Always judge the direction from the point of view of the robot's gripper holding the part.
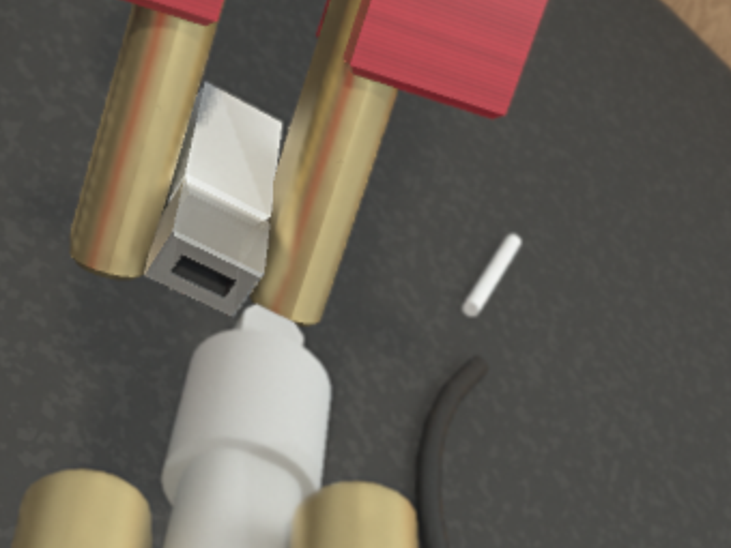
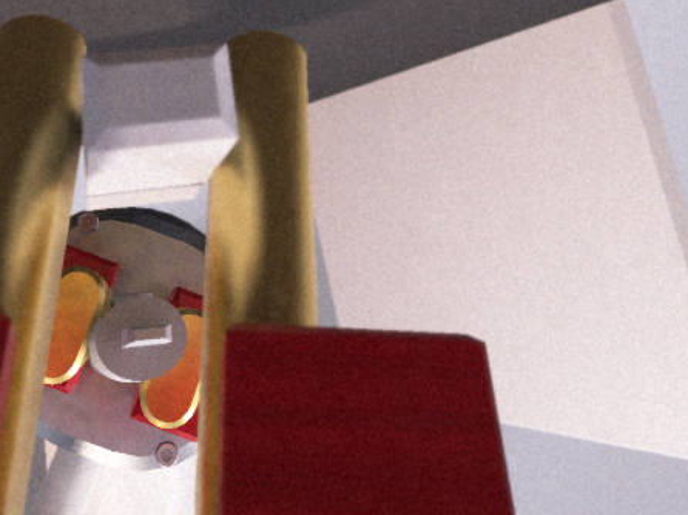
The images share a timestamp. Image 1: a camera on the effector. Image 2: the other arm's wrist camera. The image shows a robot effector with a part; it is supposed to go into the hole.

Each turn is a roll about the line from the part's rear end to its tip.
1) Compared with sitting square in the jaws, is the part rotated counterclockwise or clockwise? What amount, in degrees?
Clockwise, 25°
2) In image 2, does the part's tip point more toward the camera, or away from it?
Toward
